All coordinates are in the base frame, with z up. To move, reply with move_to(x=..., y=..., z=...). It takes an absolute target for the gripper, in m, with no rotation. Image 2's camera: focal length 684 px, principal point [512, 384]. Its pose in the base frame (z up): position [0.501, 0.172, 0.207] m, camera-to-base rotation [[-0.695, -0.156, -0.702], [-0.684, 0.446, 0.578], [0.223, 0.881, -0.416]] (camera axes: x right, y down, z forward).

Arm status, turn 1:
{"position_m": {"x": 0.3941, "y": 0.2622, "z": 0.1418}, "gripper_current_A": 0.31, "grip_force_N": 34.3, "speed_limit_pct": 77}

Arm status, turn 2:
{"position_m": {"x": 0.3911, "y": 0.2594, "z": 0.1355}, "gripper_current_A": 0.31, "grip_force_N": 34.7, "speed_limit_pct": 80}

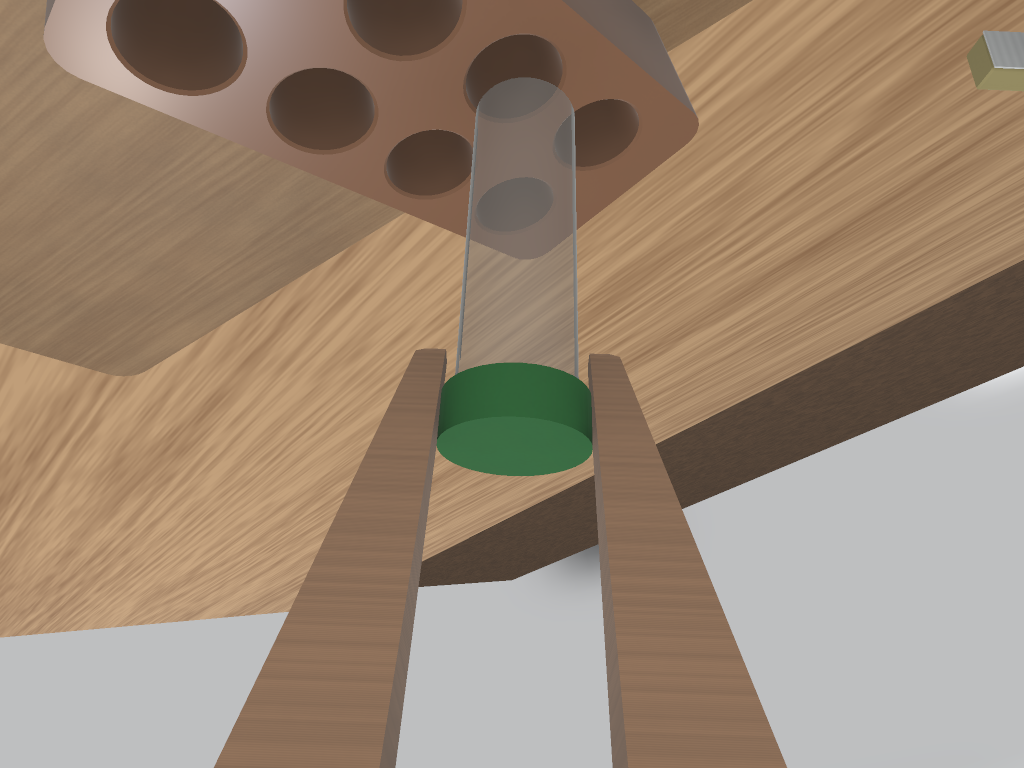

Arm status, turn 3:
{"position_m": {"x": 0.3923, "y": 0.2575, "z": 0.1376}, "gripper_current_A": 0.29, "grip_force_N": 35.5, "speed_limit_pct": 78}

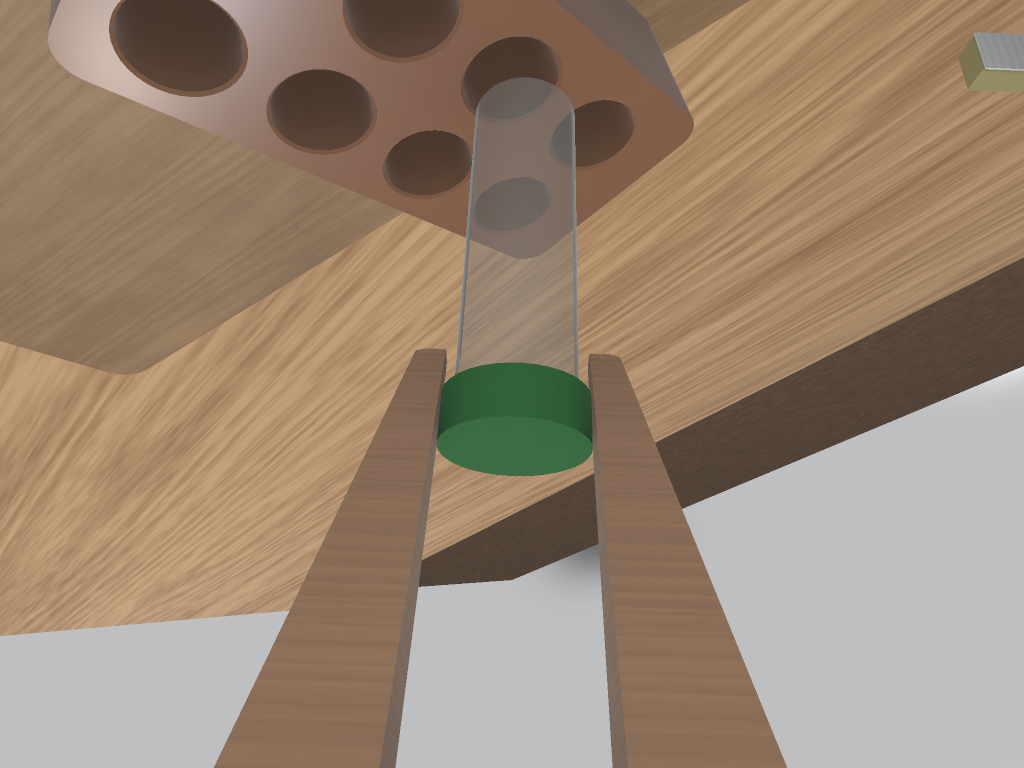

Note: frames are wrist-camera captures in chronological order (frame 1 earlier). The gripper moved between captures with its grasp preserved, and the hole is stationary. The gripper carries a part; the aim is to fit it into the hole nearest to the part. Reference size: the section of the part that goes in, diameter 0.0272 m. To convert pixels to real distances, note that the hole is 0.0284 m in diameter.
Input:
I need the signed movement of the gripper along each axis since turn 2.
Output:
{"x": 0.0012, "y": -0.0019, "z": 0.0021}
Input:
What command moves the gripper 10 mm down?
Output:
move_to(x=0.3923, y=0.2575, z=0.1276)
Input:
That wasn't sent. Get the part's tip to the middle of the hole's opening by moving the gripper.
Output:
move_to(x=0.3906, y=0.2592, z=0.1210)
